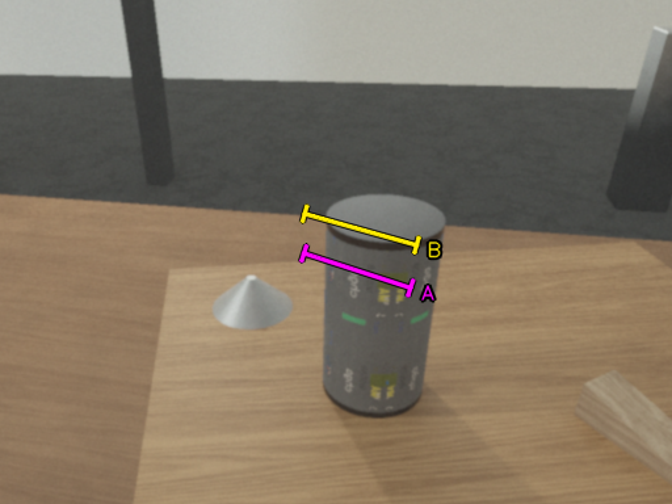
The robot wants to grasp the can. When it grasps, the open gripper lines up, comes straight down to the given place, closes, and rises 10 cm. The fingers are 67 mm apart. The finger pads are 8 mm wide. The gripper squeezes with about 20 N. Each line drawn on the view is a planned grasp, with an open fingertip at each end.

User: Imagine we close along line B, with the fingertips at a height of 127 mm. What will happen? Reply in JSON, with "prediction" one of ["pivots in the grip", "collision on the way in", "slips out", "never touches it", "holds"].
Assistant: {"prediction": "never touches it"}
